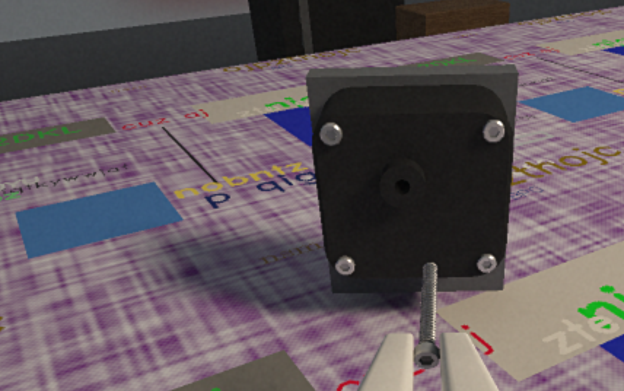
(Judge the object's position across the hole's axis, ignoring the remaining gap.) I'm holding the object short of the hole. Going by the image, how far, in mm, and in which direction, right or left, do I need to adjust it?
6.4 mm, left
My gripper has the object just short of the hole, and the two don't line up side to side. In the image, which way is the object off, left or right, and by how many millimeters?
Right, 6.4 mm
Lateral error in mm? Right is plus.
6.4 mm
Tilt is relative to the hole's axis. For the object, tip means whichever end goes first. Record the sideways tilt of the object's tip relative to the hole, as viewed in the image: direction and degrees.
Right, 2°
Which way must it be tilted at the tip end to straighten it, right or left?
left
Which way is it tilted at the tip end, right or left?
right
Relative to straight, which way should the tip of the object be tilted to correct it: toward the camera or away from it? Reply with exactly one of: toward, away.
away
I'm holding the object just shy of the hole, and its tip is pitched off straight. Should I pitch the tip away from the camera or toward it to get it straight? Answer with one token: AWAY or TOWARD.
AWAY
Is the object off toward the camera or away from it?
away
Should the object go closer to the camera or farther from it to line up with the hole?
Closer
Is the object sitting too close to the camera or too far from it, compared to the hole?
Too far
